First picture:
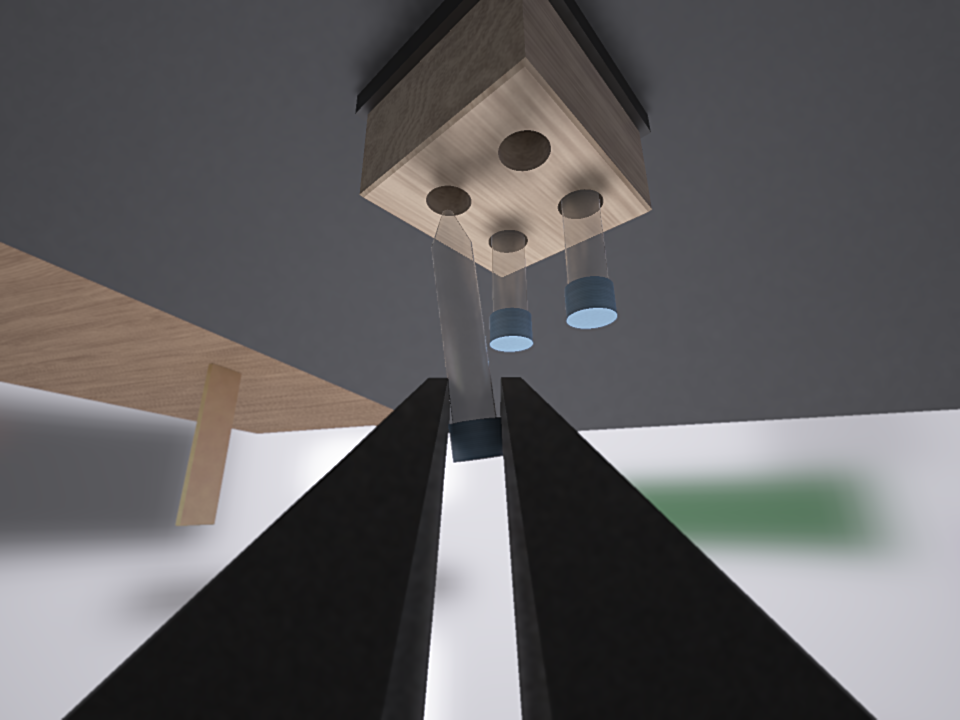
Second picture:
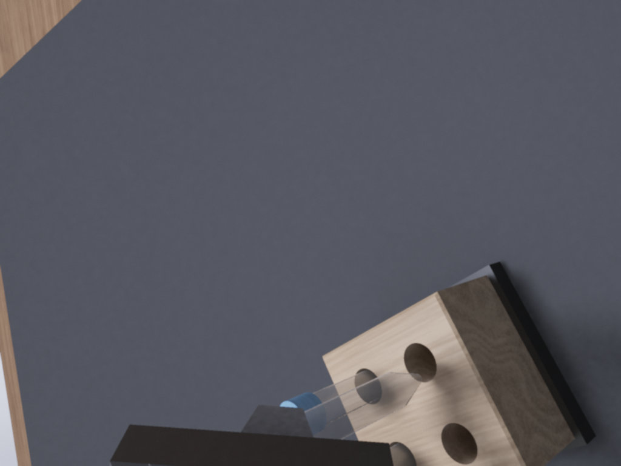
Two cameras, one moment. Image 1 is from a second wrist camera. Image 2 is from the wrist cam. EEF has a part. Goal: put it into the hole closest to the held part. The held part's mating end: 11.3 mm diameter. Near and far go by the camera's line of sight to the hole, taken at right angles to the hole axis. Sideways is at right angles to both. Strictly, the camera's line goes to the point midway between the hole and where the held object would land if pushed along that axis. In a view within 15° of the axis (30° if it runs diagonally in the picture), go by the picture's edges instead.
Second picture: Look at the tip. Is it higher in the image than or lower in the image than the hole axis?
lower
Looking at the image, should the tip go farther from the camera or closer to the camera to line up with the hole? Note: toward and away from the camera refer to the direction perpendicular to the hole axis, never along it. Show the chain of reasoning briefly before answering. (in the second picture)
The second picture: tip at (419, 378), hole at (419, 362)
The first picture: tip at (447, 212), hole at (448, 201)
Let g be the gap along the axis, d the offset away from the second picture's camera, and s the offset downward in the second picture
s ≈ 4.4 mm
In the second picture it looks 2.4 mm out along the axis: 0.66 g + 0.75 d - 0.01 s = 2.4
In the first picture it looks -0.4 mm across the axis (right is positive): 0.75 d + 0.67 s = -0.4
Solving: g = 8.8 mm, d = -4.5 mm
Final answer: farther
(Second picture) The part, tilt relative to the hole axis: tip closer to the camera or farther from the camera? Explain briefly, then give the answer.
If it were straight, the part would be seen about 42° from end-on
It's seen about 52° from end-on
Its tail end leans 52 - 42 = 10° farther from the camera, so its tip points closer to the camera
Final answer: closer
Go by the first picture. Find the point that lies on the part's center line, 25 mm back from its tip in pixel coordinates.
(458, 296)
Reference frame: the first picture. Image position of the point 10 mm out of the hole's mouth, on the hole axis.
(448, 229)
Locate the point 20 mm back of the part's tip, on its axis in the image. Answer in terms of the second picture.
(372, 401)
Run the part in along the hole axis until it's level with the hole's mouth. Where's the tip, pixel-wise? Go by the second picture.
(434, 370)
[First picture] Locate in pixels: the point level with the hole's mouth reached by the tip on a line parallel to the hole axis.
(447, 187)
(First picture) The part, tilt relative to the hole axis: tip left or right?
left
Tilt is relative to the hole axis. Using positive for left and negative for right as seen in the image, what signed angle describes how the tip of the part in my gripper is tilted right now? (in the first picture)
8°
